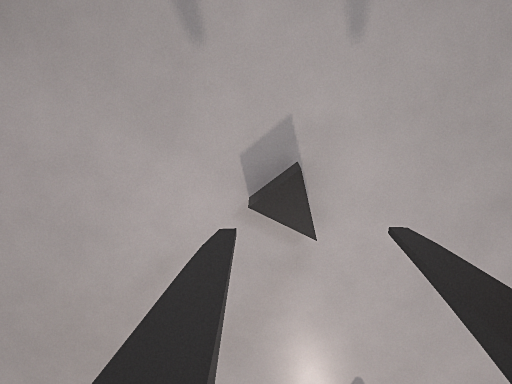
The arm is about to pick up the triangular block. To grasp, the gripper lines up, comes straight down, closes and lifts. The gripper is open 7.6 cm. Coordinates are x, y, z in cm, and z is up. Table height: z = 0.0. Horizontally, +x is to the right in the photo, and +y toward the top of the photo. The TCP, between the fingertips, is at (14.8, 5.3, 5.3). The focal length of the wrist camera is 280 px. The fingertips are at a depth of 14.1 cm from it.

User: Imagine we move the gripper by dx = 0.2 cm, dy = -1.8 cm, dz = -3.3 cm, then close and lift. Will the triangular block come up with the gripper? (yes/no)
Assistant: no
